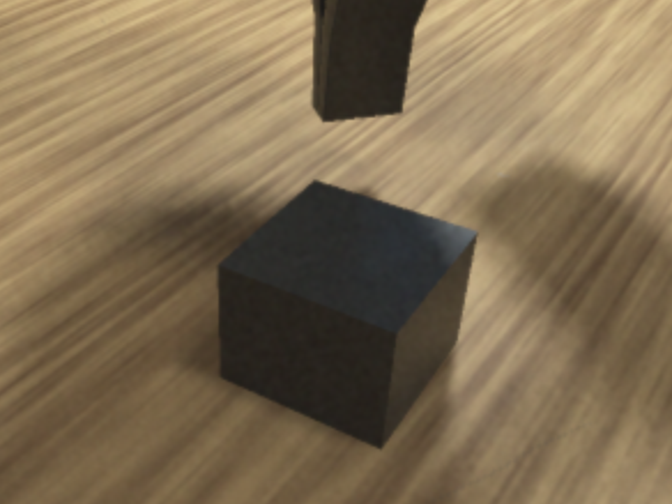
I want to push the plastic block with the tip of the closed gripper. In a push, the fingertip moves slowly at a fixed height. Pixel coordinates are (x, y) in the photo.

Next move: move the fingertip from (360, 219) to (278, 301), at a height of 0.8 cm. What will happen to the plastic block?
It slides, and turns counterclockwise by about 50° (seen from above).
